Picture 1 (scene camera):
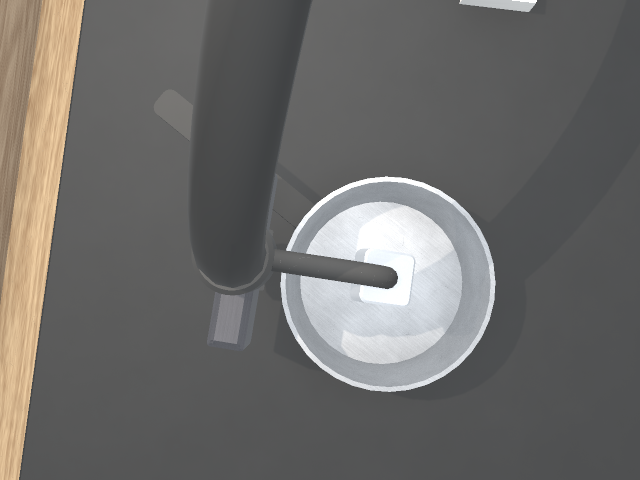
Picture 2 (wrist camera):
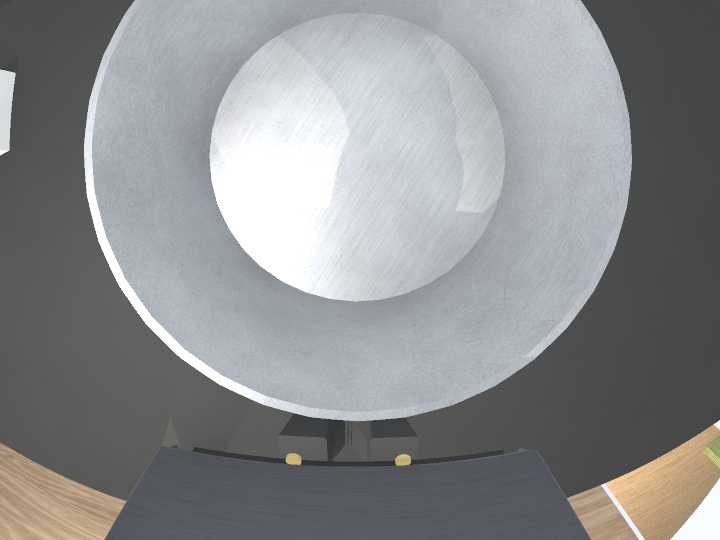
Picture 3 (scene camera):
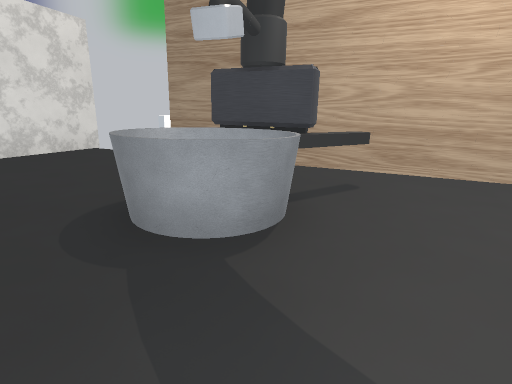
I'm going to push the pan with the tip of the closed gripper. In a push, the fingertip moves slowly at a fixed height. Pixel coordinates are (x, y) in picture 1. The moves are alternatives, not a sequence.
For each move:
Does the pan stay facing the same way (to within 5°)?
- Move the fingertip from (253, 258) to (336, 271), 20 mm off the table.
Yes.
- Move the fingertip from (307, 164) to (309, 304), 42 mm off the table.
No.
